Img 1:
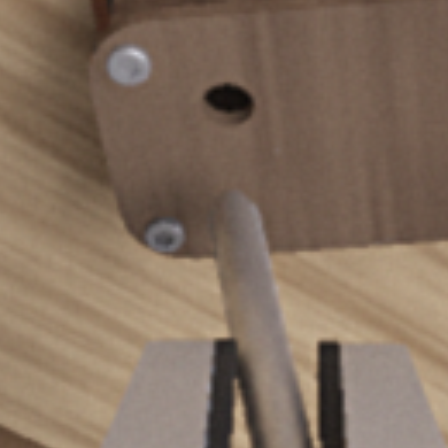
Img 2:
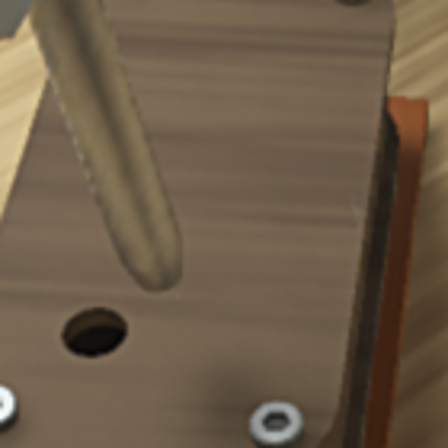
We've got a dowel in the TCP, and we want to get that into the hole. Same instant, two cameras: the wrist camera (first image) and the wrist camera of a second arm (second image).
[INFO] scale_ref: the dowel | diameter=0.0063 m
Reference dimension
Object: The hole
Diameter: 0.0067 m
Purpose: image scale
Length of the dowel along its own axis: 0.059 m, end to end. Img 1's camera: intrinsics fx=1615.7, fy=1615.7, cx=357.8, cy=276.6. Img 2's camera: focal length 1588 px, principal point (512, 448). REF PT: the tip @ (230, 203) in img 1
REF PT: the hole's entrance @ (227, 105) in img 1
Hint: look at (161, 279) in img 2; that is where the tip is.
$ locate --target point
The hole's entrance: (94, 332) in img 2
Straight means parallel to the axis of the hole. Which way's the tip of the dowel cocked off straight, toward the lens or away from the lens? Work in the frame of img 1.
Away
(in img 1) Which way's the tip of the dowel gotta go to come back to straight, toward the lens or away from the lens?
Toward
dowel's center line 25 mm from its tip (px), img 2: (79, 49)
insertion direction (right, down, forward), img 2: [-0.03, 0.58, 0.81]
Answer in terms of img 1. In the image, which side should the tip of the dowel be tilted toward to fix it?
Right
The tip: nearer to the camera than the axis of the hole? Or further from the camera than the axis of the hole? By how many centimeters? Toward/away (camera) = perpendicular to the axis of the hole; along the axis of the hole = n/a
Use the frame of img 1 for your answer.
further, 0.8 cm
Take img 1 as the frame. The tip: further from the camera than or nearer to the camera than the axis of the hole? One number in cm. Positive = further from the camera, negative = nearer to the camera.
0.8
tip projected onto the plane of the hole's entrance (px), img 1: (232, 156)
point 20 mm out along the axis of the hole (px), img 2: (54, 191)
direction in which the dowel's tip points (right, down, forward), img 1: [-0.17, -0.54, 0.82]
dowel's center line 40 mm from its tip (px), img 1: (271, 397)
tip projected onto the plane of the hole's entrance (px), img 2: (175, 340)
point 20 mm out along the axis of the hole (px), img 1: (221, 210)
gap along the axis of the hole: 0.9 cm
